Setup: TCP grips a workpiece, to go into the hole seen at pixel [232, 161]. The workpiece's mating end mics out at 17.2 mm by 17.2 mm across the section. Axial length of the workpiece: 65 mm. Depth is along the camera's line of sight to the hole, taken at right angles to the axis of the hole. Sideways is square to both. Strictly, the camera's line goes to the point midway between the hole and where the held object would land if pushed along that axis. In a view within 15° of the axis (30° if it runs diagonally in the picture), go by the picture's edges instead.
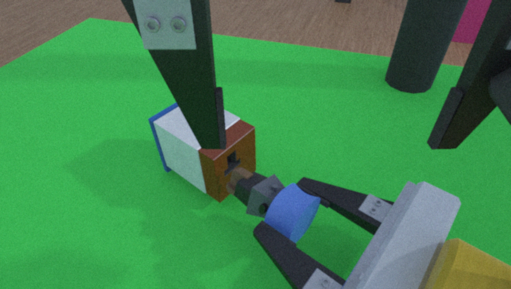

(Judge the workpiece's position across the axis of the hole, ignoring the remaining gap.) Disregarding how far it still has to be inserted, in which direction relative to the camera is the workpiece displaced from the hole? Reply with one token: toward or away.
toward

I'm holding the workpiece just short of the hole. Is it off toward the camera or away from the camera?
It's off toward the camera.

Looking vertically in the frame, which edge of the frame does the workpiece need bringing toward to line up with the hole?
The top edge

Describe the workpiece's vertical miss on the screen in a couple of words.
Too far down

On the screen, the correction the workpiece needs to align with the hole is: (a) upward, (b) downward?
(a) upward

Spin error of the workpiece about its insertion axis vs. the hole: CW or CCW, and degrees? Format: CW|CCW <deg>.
CW 20

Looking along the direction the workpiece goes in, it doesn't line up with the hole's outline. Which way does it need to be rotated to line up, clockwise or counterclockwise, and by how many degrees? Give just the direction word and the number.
counterclockwise 20
